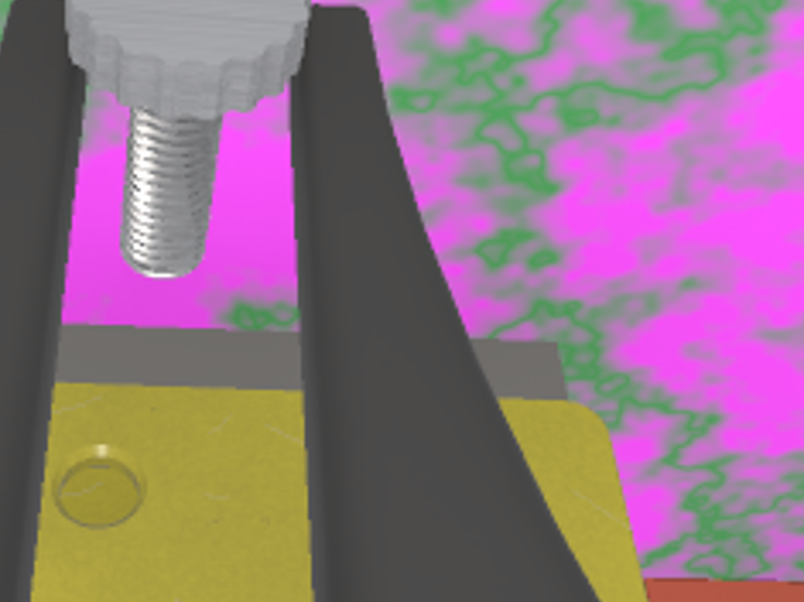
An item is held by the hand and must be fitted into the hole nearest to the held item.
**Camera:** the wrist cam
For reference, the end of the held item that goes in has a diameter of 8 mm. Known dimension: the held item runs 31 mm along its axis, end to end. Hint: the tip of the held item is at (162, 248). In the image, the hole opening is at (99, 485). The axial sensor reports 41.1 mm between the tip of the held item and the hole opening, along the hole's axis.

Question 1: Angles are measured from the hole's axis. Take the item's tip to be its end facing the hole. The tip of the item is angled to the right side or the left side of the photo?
It is angled to the left side.

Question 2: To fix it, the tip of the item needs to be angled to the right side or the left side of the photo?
It needs to be angled to the right side.
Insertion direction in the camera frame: [-0.06, 0.76, 0.65]

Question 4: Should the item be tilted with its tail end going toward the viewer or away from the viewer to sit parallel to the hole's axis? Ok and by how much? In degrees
0°

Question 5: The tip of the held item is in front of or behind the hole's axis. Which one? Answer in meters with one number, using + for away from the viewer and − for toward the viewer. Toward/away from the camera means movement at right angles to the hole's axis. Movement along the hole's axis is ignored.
-0.002
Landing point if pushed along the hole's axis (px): (150, 501)
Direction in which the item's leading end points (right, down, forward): [-0.10, 0.76, 0.65]
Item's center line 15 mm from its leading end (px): (174, 129)
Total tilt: 2°
